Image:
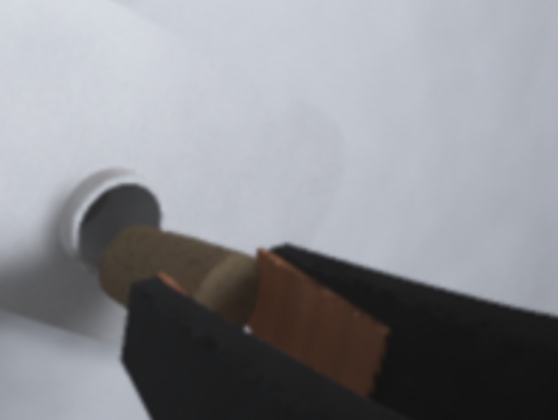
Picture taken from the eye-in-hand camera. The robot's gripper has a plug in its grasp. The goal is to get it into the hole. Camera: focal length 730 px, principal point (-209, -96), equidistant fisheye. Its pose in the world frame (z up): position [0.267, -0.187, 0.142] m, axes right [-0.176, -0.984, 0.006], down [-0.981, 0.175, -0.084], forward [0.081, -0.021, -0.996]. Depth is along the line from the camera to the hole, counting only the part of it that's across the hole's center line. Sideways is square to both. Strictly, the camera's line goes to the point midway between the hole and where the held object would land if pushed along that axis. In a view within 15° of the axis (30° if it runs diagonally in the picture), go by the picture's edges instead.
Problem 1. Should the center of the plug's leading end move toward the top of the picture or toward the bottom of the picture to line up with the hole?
Up
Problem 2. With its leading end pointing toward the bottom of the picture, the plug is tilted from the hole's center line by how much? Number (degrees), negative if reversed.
9
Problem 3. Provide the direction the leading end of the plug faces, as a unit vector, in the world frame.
[0.04, 0.25, -0.97]
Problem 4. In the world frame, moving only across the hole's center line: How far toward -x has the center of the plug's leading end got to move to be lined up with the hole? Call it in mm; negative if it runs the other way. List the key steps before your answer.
Move toward the bottom of the picture ≈ -3.5 mm, along [-0.64, 0.77, 0.00]
Move away from the viewer ≈ -3.1 mm, along [-0.77, -0.64, 0.00]
x: -3.5 × -0.64 + -3.1 × -0.77 = 4.6 mm
Answer: -4.6
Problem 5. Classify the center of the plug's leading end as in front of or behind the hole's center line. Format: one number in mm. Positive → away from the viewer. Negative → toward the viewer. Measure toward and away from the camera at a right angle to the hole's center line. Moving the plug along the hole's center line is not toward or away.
3.1
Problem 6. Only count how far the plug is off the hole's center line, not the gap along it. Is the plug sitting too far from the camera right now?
Yes
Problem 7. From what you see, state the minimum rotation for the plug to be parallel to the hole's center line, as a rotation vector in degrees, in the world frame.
[-14, 2, 0]
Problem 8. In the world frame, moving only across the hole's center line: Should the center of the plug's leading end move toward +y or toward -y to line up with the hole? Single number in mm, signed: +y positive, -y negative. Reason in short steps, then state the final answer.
Move toward the bottom of the picture ≈ -3.5 mm, along [-0.64, 0.77, 0.00]
Move away from the viewer ≈ -3.1 mm, along [-0.77, -0.64, 0.00]
y: -3.5 × 0.77 + -3.1 × -0.64 = -0.7 mm
Answer: -0.7
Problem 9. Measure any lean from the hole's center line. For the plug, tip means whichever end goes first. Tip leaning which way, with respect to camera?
Toward the camera.
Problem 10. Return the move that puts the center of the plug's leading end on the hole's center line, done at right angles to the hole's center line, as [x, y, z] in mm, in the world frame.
[4.7, -0.7, 0.0]
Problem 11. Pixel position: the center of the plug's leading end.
(130, 262)
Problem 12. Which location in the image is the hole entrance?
(120, 227)
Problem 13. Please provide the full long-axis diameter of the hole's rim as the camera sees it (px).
96
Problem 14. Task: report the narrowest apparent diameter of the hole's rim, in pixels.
75
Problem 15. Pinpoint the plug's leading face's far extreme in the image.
(149, 278)
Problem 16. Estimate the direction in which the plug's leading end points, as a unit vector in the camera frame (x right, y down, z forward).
[-0.26, 0.09, 0.96]
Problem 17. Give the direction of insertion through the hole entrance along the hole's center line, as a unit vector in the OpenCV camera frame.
[-0.01, 0.08, 1.00]
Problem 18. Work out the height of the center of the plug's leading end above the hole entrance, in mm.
4.8
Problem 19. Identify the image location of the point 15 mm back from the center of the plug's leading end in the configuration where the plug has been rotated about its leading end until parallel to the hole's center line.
(171, 296)
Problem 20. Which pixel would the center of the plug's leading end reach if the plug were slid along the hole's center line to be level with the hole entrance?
(118, 252)
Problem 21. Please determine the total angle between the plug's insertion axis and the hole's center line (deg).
14
